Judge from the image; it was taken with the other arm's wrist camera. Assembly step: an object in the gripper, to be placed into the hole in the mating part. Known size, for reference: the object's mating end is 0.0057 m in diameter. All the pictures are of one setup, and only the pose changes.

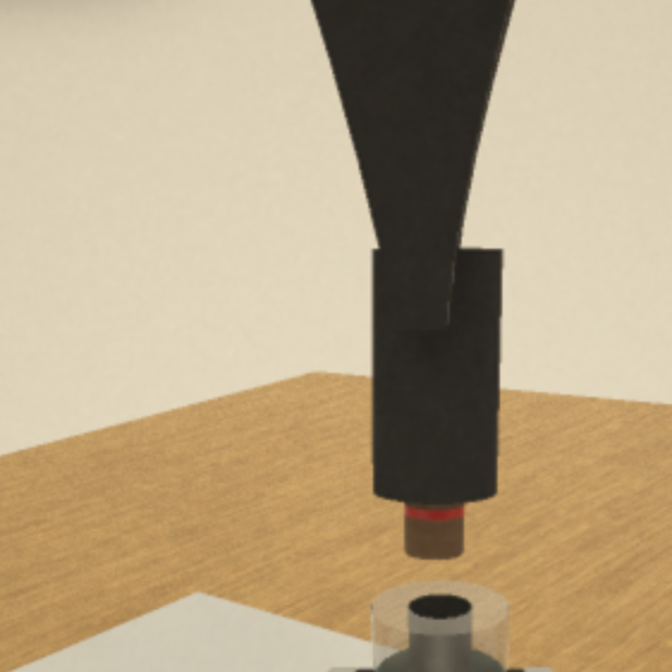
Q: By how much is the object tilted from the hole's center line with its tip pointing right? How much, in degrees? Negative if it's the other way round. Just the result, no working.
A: -1
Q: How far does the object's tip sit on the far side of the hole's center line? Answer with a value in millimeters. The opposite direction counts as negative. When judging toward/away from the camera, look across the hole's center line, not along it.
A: 1
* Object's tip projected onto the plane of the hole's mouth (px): (434, 600)

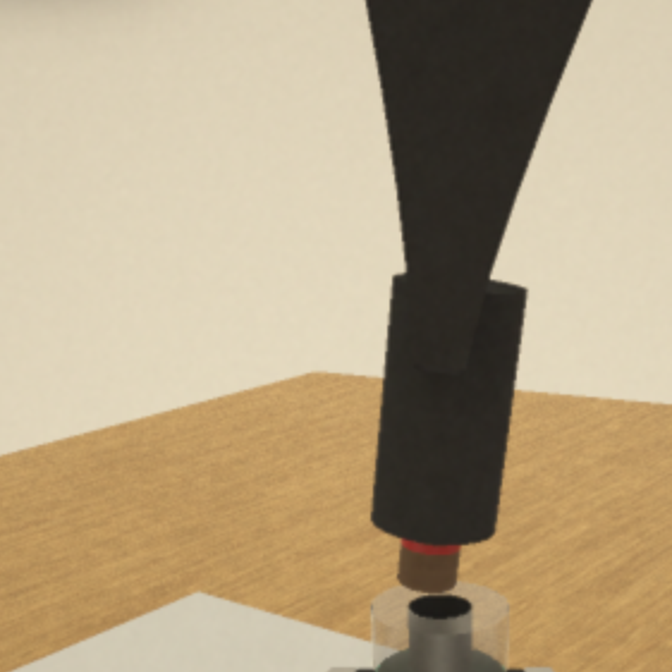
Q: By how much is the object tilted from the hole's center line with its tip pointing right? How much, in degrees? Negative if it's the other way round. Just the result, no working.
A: -6
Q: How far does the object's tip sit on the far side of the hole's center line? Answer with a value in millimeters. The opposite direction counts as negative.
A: 0
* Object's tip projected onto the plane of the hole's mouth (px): (426, 605)

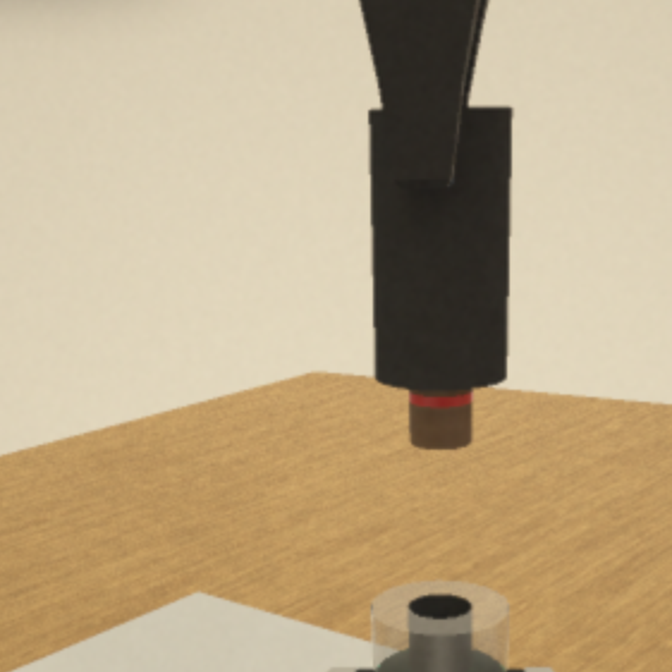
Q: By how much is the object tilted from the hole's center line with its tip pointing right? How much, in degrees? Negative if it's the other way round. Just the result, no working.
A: 0
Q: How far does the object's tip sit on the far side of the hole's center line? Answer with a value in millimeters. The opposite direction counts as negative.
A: 0
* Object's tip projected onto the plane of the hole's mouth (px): (441, 606)

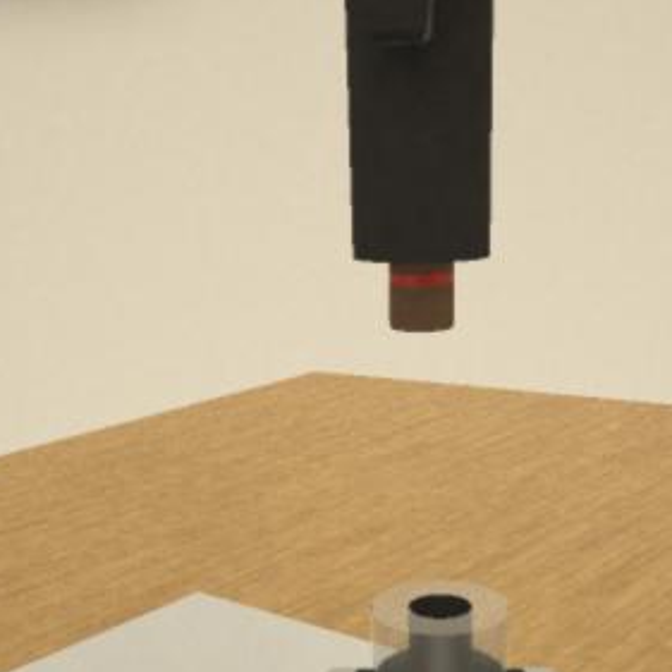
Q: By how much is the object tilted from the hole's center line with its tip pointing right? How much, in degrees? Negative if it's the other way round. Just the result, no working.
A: 0
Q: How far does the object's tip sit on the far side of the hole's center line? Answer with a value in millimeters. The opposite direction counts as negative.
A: 0
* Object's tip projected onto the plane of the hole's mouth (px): (424, 607)

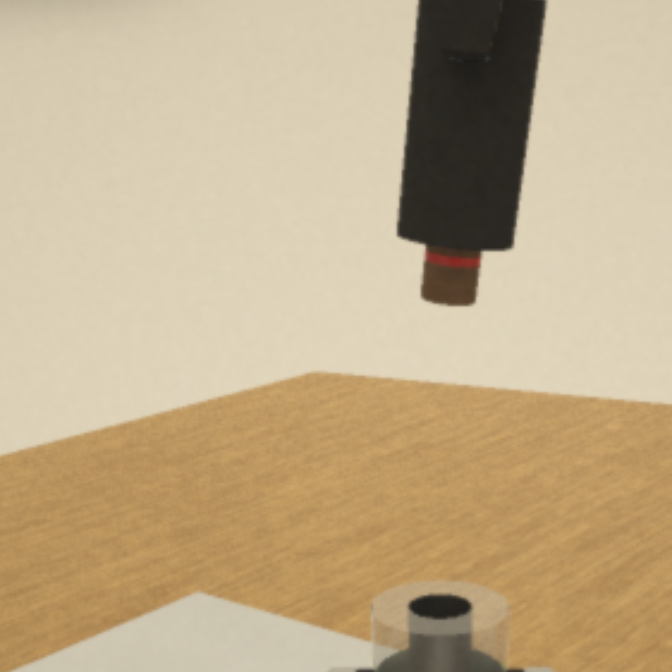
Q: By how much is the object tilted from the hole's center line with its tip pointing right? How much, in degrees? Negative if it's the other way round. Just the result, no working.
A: -7
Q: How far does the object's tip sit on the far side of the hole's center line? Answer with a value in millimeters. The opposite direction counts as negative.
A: 17
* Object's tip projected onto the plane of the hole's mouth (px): (448, 544)

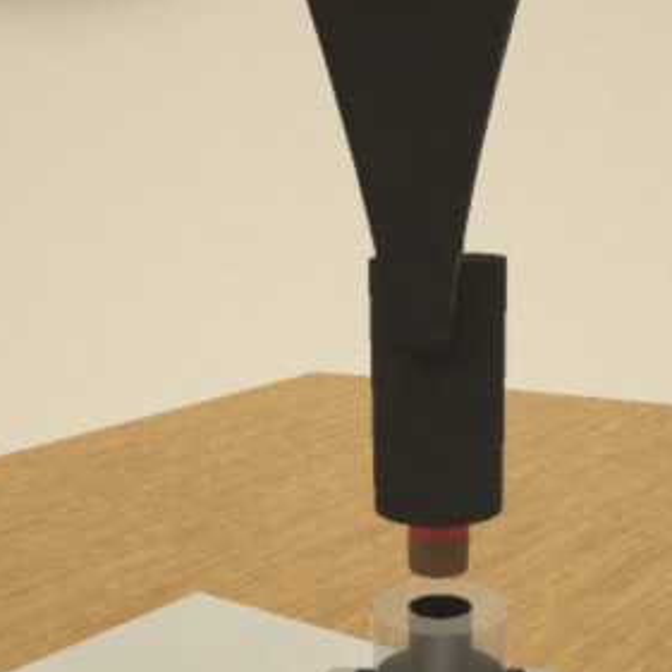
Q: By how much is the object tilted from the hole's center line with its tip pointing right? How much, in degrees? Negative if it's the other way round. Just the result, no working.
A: 0
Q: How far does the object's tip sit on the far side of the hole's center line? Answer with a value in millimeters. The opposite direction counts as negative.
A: -2
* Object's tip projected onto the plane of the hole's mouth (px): (438, 612)

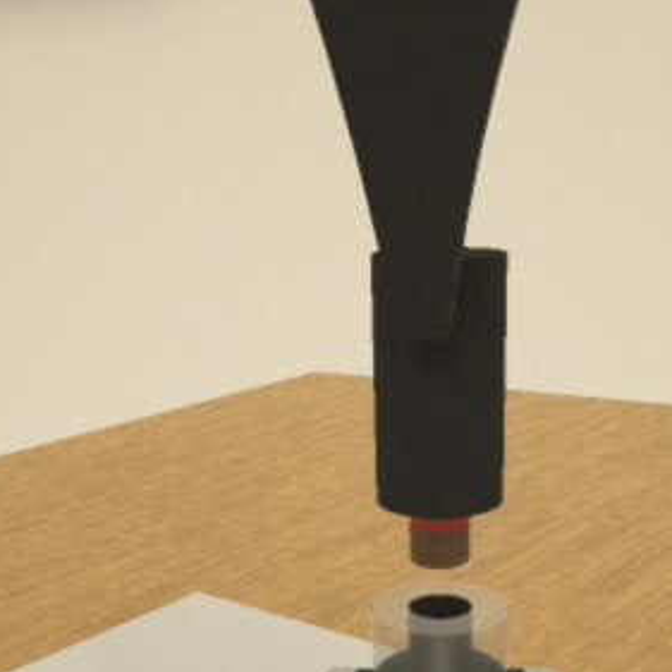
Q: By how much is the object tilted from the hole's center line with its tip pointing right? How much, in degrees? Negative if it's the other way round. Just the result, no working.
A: 0
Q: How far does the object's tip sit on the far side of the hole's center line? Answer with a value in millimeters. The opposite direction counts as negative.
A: 0
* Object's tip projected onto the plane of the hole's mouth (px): (440, 606)

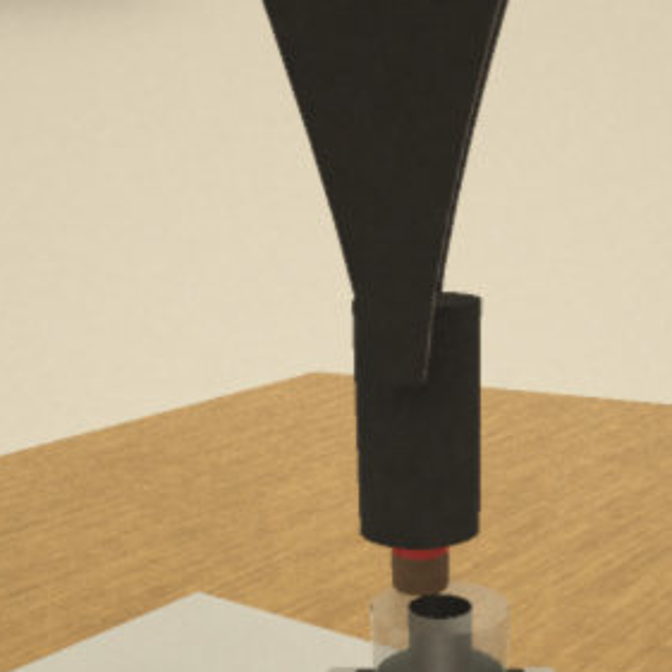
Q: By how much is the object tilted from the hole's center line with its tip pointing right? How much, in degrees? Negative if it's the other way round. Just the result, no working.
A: 0
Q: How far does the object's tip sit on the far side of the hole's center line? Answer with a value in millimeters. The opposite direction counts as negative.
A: 4
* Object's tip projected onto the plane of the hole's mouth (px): (420, 589)
